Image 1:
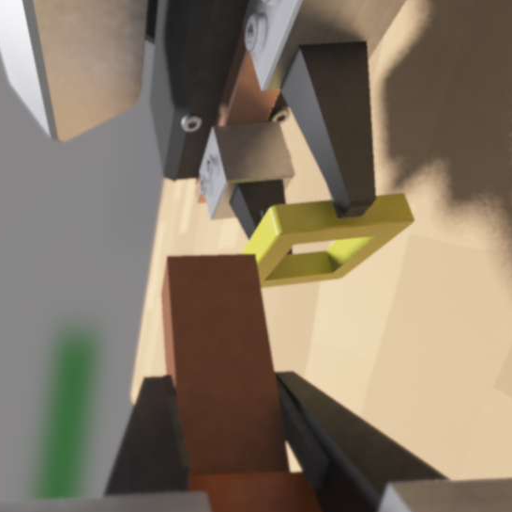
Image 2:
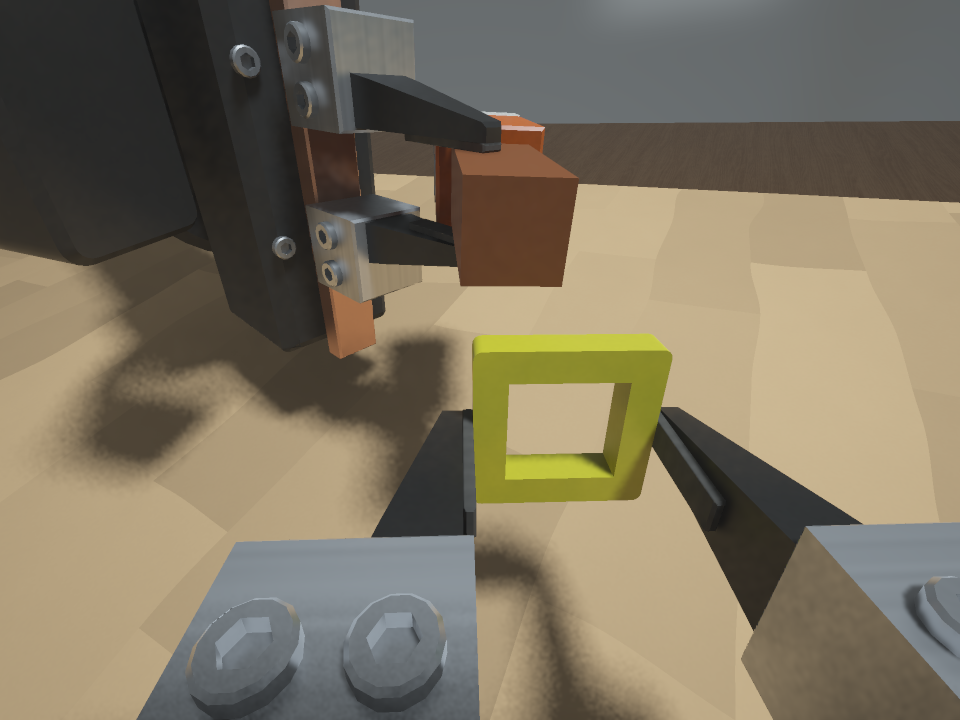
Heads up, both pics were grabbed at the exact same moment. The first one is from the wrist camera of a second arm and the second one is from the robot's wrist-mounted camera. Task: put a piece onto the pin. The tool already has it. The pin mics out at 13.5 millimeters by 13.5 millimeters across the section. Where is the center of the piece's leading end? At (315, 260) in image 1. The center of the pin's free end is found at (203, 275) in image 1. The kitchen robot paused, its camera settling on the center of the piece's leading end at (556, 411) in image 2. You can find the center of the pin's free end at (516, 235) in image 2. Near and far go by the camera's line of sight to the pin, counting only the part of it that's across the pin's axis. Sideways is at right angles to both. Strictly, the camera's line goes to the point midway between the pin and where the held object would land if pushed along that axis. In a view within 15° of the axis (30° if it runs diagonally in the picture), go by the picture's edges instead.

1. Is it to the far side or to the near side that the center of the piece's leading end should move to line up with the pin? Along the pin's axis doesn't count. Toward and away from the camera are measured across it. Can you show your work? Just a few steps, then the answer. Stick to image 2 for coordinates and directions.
Image 2: leading end at (556, 411), pin at (516, 235)
Image 1: leading end at (315, 260), pin at (203, 275)
Let g be the gap along the axis, d the offset away from image 2's camera, and s the offset to the right in image 2
s ≈ -4.2 mm
In image 2 it looks 23.7 mm out along the axis: 0.34 g + 0.94 d + 0.11 s = 23.7
In image 1 it looks 0.2 mm out along the axis: 0.89 g - 0.28 d - 0.35 s = 0.2
Solving: g = 6.0 mm, d = 23.5 mm
Answer: Near side
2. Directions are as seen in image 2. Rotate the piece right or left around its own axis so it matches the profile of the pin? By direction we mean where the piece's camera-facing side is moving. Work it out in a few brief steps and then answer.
Across its leading end, its midline runs from (472, 412) to (640, 410)
Matched to the pin, that would run from (472, 410) to (639, 412)
So it's rolled about 2° left
Answer: Right
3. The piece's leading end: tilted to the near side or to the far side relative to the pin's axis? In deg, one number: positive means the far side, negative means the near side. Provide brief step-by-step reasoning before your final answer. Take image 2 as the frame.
If it were straight, the piece would be seen about 43° from end-on
It's seen about 36° from end-on
Its tail end leans 43 - 36 = 7° to the near side, so its leading end points to the far side
Answer: 7
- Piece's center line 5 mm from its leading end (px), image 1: (308, 236)
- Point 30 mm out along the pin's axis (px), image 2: (594, 376)
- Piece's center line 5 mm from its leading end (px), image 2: (564, 432)
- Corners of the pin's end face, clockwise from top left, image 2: (462, 174), (579, 178), (561, 286), (460, 286)
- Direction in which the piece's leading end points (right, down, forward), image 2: [-0.04, -0.45, 0.89]
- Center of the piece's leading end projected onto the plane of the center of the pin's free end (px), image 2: (547, 385)
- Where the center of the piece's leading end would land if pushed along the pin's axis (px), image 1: (322, 289)
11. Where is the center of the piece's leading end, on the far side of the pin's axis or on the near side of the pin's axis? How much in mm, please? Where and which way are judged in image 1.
Far side, 14.7 mm
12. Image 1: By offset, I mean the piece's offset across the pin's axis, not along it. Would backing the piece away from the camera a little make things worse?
Yes
